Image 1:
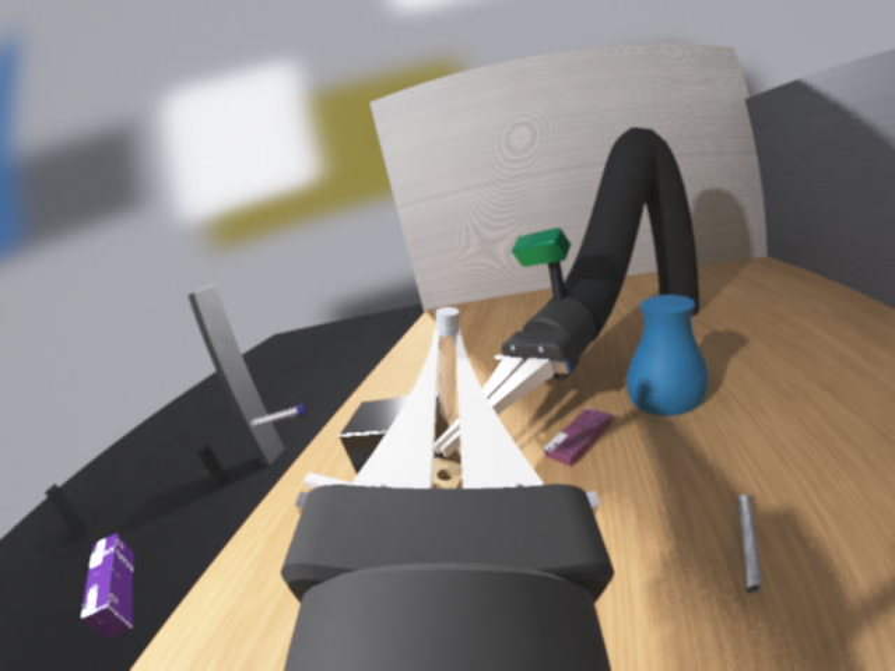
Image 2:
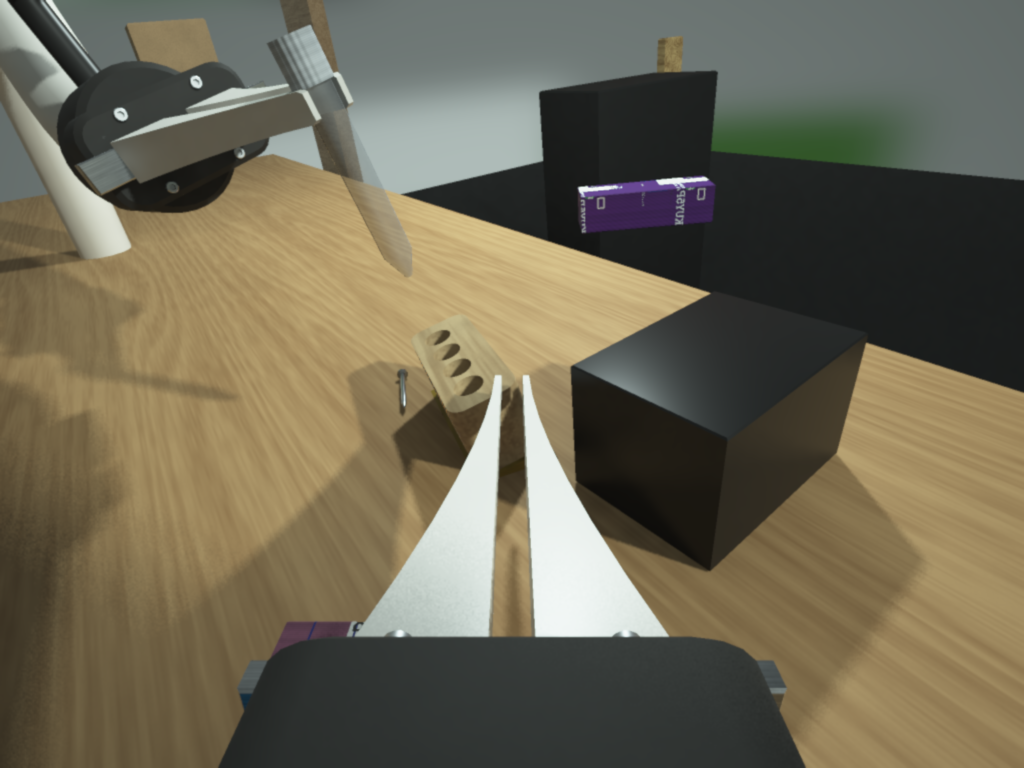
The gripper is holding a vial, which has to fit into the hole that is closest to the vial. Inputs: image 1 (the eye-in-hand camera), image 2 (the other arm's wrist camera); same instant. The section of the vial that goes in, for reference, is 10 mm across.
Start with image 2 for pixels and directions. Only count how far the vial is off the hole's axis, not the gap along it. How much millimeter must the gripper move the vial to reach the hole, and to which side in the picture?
3.0 mm to the right
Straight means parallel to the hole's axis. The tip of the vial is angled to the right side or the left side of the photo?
It is angled to the right side.
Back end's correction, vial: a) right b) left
a
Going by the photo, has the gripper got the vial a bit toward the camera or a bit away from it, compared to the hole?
A bit toward the camera, 1.5 mm.
